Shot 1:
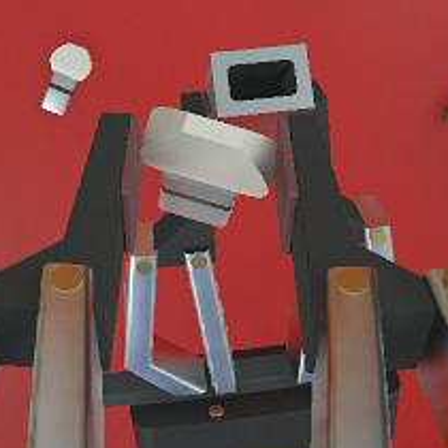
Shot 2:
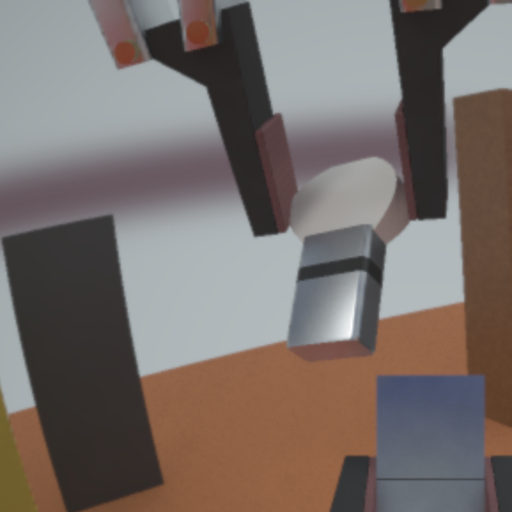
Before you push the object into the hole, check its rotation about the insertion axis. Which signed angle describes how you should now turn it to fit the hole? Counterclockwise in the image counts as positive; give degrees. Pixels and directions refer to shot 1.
+23°

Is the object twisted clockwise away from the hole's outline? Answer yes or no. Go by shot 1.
Yes

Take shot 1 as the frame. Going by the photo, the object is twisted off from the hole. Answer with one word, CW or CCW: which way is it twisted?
CW

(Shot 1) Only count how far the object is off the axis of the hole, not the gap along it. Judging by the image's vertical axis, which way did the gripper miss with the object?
Down

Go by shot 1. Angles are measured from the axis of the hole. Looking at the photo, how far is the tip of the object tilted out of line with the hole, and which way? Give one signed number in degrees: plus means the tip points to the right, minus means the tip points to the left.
-3°

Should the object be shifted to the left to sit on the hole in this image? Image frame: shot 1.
No

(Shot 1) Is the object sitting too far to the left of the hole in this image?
Yes

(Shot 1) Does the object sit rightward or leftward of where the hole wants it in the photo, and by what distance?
Leftward, 16 mm

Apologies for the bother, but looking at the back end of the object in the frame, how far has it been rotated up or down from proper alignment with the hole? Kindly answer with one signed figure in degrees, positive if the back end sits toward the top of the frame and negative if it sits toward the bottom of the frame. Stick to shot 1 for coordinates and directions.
+13°

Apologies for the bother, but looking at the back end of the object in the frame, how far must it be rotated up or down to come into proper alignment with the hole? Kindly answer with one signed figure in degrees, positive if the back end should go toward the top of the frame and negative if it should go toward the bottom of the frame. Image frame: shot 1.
-13°

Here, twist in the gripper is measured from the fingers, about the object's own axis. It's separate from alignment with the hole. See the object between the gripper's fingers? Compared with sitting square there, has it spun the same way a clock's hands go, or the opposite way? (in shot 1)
It has spun the same way as a clock's hands, by 16°.

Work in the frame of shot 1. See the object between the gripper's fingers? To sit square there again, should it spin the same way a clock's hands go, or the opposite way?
It should spin the opposite way to a clock's hands, by 16°.

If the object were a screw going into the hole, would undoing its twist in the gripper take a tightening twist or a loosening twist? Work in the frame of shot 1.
It would take a loosening twist of 16 degrees.
